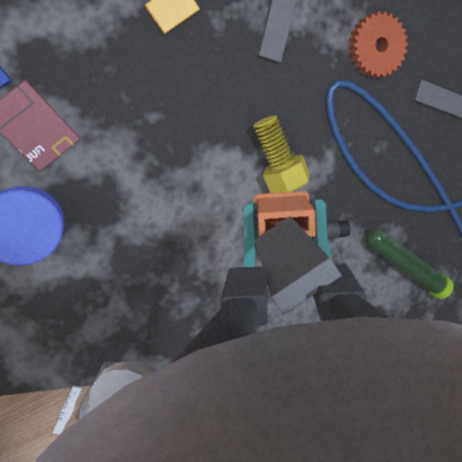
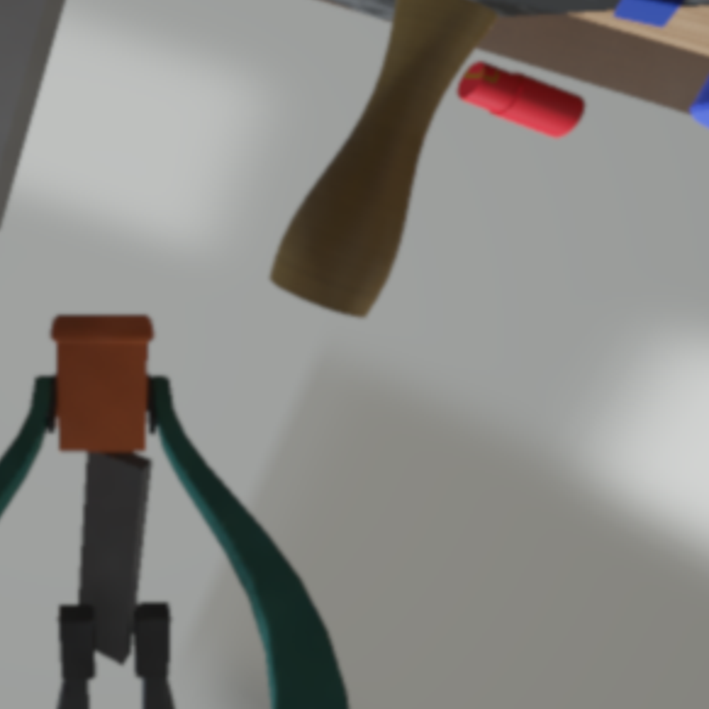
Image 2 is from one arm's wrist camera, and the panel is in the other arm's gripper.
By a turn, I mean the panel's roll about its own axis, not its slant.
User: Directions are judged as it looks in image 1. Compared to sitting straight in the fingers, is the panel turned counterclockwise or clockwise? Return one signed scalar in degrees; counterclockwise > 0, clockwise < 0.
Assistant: +31
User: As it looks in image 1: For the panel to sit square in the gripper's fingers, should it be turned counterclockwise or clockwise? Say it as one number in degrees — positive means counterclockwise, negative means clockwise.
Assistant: -31
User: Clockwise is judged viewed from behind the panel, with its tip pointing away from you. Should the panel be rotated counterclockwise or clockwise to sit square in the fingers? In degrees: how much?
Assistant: Clockwise, 31°
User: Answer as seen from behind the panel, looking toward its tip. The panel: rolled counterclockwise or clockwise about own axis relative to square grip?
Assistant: Counterclockwise
